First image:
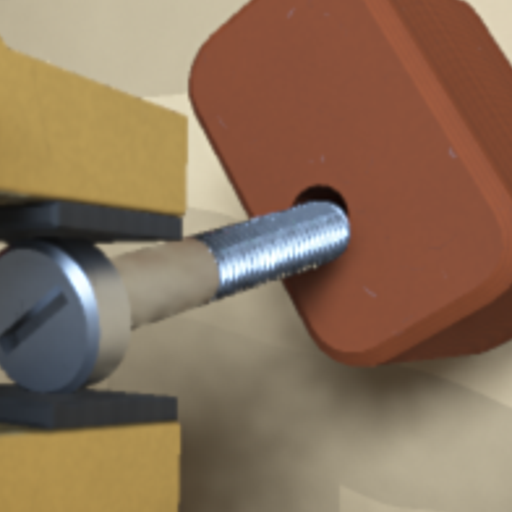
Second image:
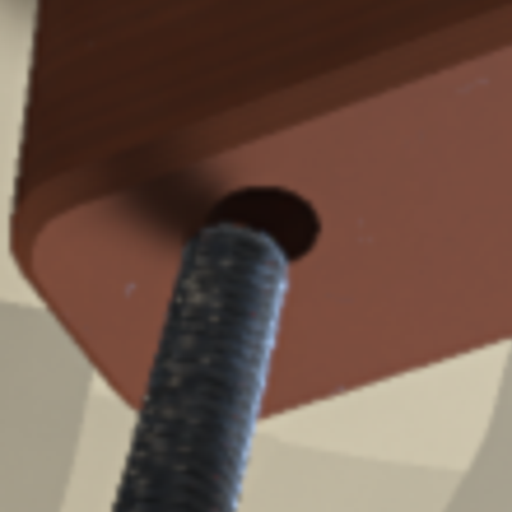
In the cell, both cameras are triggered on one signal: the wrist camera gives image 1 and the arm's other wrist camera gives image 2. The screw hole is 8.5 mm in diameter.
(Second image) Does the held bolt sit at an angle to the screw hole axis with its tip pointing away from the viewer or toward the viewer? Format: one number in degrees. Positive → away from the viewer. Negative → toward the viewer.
1

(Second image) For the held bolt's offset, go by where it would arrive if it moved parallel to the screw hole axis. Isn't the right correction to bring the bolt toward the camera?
Yes
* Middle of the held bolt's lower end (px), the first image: (323, 231)
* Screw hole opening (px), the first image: (318, 217)
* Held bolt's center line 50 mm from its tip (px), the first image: (67, 310)
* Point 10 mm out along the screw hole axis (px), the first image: (277, 214)
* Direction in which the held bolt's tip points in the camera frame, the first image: [0.71, -0.19, 0.68]
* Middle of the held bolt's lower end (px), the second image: (236, 261)
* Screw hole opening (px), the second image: (263, 227)
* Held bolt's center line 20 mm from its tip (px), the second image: (182, 480)
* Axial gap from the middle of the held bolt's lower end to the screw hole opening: 1.9 mm
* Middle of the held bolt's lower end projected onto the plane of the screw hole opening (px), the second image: (235, 242)
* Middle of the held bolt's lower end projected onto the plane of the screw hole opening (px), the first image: (330, 231)

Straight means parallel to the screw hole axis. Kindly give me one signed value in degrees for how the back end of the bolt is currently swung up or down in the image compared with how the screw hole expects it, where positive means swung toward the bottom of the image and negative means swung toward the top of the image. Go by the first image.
+10°
